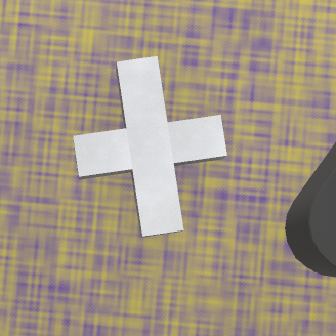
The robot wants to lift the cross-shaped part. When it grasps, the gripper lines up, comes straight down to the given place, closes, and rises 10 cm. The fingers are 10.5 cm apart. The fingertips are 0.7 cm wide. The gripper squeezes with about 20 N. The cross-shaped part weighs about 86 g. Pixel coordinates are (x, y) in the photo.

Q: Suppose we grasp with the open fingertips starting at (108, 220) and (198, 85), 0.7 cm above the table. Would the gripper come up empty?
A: No
